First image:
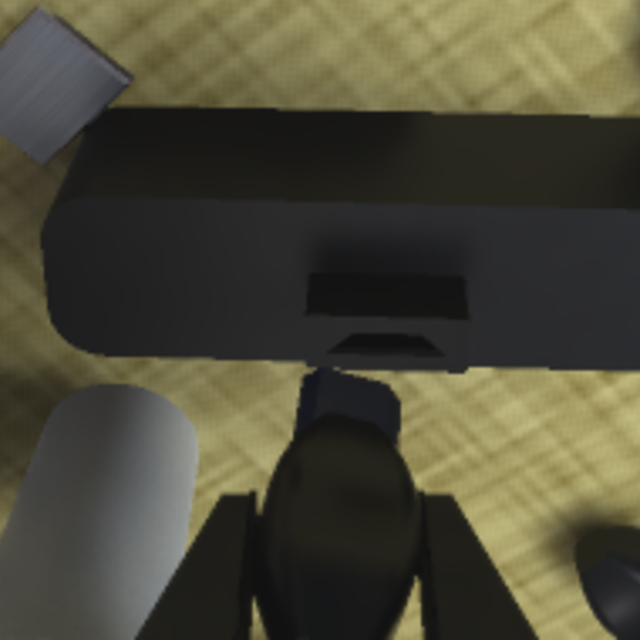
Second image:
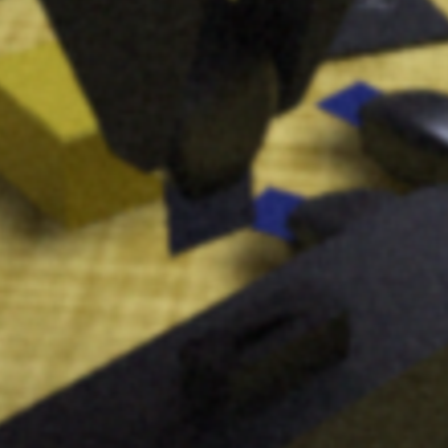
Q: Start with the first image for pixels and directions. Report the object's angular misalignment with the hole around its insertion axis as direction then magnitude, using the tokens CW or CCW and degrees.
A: CW 13

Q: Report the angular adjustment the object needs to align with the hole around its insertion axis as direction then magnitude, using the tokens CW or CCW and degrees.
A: CCW 13

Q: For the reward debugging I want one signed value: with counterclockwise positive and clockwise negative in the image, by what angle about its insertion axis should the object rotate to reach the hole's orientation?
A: 13°

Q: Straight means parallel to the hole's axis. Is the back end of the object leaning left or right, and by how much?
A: Left, 3°

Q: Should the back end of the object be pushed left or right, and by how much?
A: Right, 3°

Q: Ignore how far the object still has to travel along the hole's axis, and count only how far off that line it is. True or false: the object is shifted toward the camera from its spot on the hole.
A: True

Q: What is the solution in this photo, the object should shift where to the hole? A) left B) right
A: B

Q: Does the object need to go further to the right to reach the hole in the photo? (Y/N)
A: Y
